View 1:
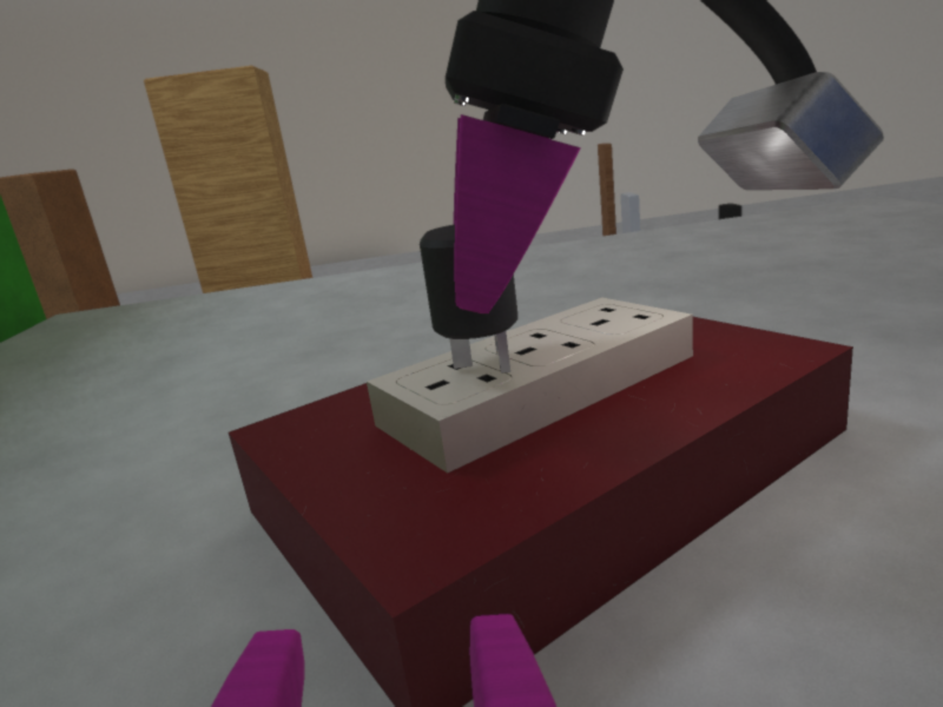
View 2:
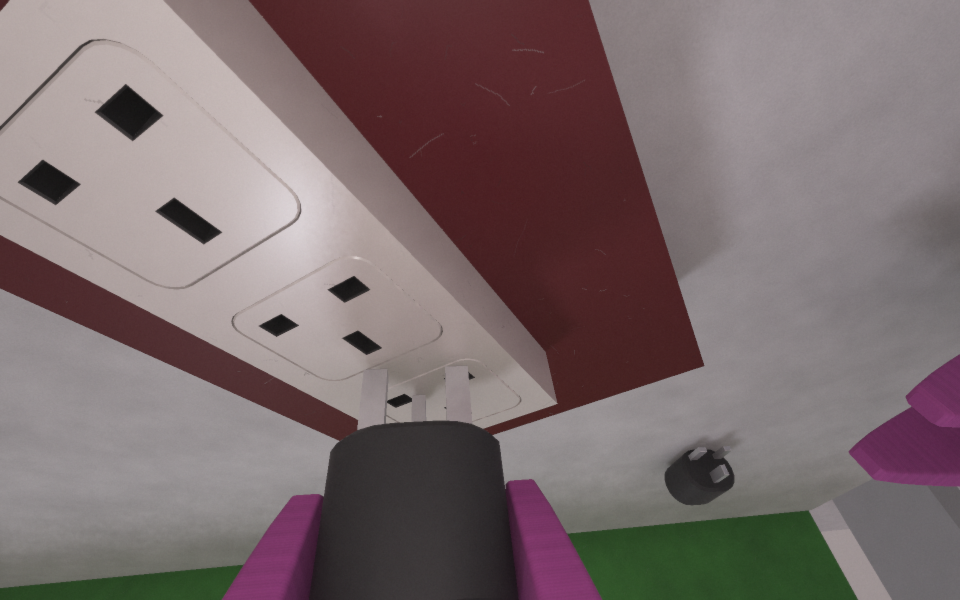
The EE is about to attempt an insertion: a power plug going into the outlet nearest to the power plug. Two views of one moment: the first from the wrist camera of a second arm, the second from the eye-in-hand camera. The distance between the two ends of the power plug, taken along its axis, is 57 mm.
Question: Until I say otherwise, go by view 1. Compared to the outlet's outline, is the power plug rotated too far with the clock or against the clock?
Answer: with
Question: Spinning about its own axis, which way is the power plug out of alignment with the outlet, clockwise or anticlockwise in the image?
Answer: It's out clockwise.
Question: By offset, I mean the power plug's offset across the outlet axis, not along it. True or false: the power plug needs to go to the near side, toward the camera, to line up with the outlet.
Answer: True
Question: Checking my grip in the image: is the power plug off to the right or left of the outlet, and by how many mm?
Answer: Right, 12.6 mm
